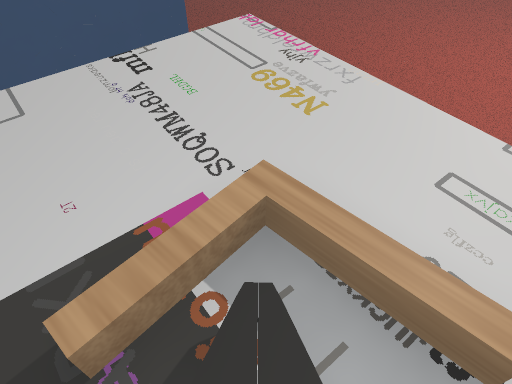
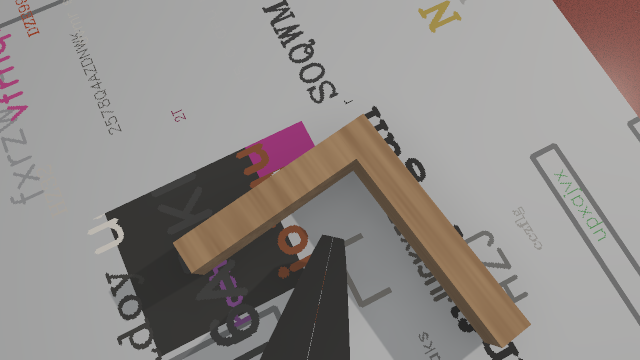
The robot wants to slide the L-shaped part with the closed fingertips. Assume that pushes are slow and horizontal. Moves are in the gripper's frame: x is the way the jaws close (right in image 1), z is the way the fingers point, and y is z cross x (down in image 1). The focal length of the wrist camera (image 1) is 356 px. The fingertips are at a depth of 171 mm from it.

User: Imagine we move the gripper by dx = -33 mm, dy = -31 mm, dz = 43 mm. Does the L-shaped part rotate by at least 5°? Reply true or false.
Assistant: true

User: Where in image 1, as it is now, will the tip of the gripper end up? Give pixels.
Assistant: (202, 206)

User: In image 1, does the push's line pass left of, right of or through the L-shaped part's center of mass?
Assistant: Left of it
